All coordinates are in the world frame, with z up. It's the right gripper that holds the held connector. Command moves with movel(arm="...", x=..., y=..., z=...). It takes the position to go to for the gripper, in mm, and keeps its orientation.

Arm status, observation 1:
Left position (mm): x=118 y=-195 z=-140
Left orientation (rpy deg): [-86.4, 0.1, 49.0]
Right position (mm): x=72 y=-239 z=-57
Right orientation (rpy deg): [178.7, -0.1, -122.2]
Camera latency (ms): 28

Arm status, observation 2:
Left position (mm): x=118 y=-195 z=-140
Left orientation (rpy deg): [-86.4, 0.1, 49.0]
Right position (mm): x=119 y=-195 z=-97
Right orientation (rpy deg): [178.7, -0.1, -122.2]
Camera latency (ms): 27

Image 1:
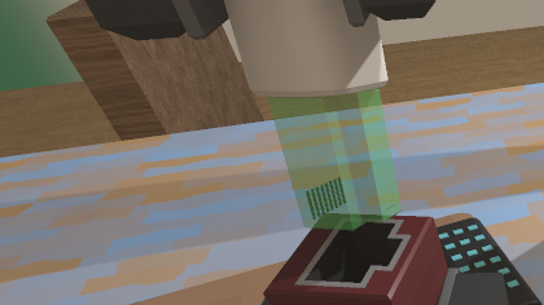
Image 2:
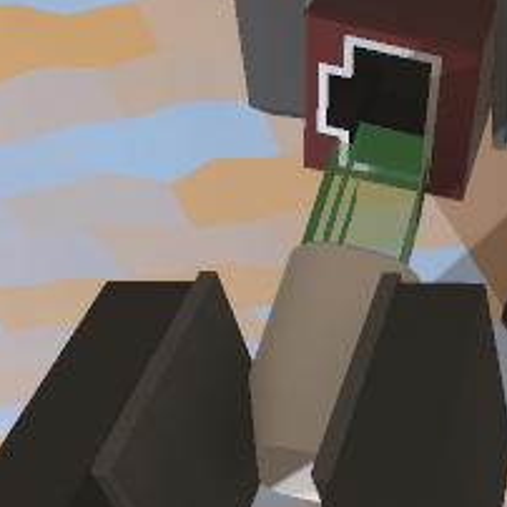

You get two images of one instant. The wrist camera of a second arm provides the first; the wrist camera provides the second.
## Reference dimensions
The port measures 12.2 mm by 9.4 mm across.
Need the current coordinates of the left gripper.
x=118 y=-195 z=-140

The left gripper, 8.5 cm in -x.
movel(arm="left", x=33, y=-195, z=-140)
